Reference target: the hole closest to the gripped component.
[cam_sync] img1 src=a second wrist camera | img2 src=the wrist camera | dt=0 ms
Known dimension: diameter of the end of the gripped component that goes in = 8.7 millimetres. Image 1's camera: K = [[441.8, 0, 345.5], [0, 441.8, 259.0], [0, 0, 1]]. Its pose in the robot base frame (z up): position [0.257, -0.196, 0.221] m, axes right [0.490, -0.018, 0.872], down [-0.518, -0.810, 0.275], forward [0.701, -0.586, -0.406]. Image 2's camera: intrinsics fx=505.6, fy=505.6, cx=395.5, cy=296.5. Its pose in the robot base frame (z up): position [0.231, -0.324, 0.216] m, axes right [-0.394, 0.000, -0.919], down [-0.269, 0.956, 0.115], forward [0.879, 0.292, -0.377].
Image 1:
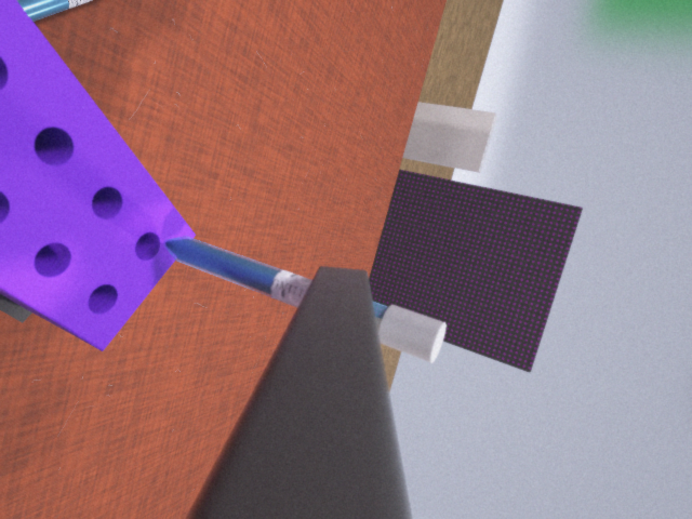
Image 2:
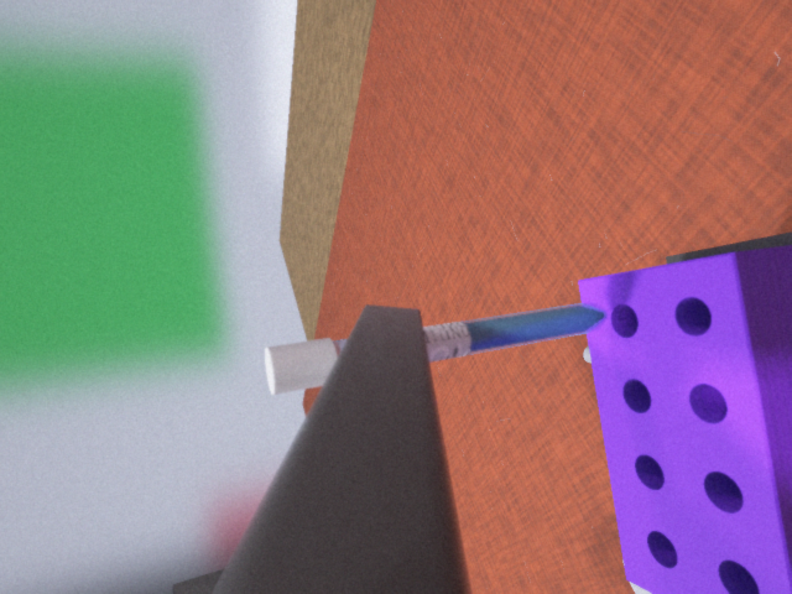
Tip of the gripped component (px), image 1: (166, 242)
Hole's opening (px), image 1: (148, 246)
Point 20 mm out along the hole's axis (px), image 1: (192, 263)
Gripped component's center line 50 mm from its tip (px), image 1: (289, 288)
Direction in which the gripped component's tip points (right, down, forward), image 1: [-0.87, -0.27, 0.41]
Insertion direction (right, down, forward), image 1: [-0.87, -0.27, 0.41]
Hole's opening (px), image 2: (624, 321)
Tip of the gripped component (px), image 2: (604, 314)
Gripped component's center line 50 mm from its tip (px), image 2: (451, 340)
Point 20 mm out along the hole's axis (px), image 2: (567, 331)
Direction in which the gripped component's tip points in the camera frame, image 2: [0.92, -0.12, 0.38]
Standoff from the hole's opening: 3 mm
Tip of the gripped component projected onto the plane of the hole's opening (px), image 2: (611, 313)
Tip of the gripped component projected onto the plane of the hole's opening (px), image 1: (160, 240)

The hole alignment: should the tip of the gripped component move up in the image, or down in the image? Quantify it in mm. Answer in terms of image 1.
Down, 3 mm

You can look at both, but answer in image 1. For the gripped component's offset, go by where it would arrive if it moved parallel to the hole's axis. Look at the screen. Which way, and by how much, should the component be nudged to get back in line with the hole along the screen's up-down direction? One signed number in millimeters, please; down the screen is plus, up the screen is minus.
+3 mm

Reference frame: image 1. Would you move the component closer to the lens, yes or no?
Yes

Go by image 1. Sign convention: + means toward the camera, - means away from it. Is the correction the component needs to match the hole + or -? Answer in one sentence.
The correction is +.

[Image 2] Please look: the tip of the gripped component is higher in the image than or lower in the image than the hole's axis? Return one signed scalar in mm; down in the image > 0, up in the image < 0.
-3

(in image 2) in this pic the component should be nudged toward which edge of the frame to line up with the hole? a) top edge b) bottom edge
b
